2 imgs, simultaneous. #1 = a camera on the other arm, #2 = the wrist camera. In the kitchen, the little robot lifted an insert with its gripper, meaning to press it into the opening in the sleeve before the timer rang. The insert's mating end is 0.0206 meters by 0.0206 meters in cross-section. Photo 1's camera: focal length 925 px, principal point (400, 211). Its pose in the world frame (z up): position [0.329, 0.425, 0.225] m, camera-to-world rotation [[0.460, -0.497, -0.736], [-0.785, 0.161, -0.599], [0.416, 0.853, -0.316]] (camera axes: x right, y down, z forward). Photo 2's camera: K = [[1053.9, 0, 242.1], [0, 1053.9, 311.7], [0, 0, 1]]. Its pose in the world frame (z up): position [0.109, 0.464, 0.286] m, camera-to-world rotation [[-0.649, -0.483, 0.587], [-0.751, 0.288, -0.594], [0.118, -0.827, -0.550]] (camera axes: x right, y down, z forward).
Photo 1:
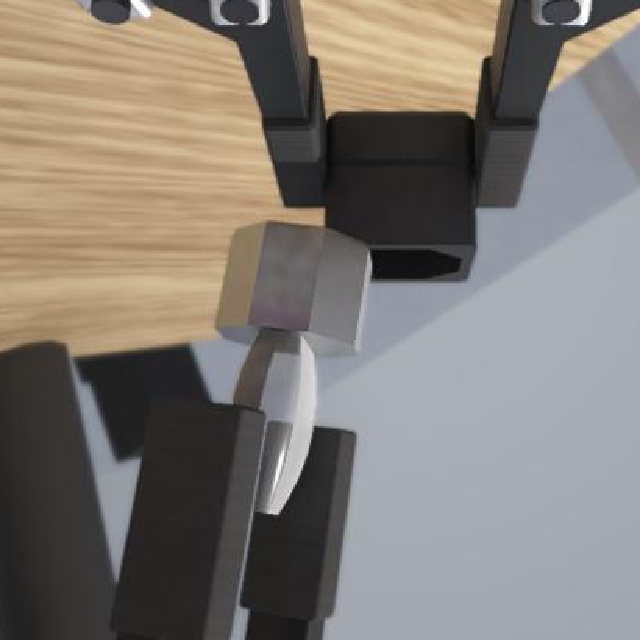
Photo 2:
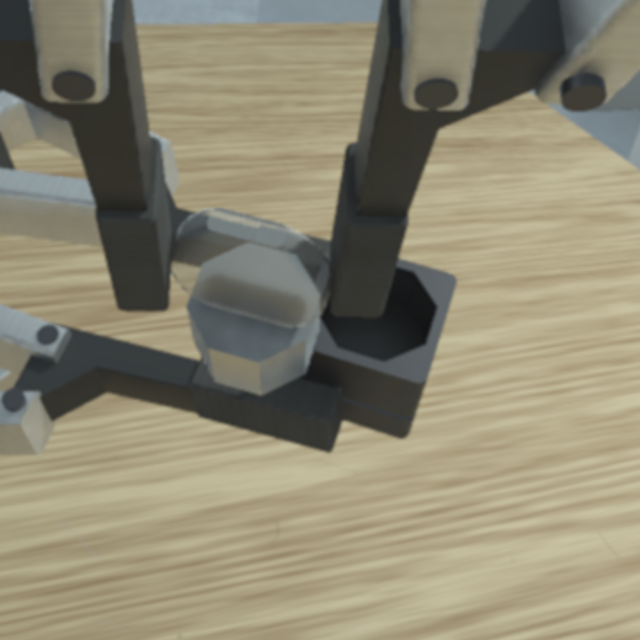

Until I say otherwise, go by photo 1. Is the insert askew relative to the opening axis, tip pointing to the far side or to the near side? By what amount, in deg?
Far side, 0.5°

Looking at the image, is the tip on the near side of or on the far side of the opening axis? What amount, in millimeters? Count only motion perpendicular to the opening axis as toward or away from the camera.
Near side, 17.5 mm

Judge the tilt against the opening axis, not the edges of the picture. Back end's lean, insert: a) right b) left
b

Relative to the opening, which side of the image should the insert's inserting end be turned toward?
Left

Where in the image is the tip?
(304, 243)

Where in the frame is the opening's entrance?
(400, 265)

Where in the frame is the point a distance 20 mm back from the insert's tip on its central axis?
(282, 373)

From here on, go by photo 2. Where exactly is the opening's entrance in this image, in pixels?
(376, 308)

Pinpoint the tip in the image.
(256, 339)

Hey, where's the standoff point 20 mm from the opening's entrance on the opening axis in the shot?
(391, 244)

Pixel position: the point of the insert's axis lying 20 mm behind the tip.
(252, 288)

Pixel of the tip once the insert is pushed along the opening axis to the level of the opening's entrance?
(256, 343)

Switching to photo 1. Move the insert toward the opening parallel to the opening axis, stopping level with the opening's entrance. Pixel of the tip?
(305, 234)
